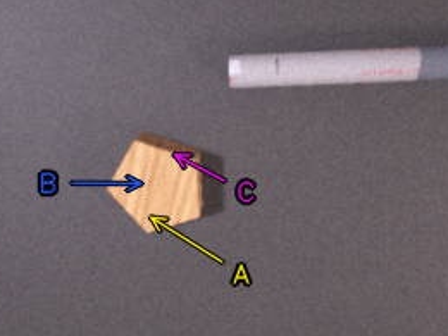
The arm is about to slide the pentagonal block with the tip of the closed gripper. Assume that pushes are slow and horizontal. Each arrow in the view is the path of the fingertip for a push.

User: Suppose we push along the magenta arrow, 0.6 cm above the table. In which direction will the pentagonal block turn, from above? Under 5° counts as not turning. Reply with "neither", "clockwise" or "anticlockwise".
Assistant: anticlockwise

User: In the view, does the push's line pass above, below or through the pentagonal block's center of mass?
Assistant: Above it

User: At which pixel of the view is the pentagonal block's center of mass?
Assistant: [159, 183]

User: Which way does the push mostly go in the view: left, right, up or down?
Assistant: left

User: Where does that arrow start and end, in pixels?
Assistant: From [224, 180] to [175, 154]
